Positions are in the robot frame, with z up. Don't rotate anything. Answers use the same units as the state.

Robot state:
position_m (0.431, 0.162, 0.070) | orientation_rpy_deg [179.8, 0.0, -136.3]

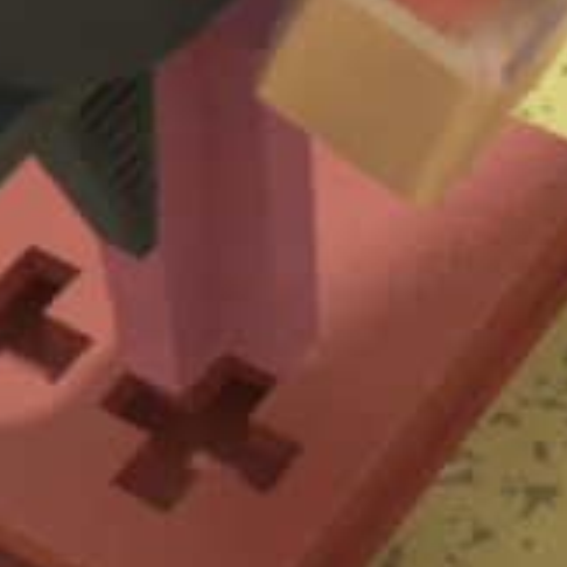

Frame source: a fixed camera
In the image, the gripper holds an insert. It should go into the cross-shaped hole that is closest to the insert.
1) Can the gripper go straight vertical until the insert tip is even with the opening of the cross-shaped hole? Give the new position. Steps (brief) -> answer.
Now at (0.431, 0.162, 0.070)
Move by (0.000, 0.000, -0.017)
x: 0.431 + 0.000 = 0.431
y: 0.162 + 0.000 = 0.162
z: 0.070 - 0.017 = 0.053
So: (0.431, 0.162, 0.053)
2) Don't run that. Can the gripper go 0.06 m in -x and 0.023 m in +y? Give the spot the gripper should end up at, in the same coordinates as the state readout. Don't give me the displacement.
(0.371, 0.185, 0.070)
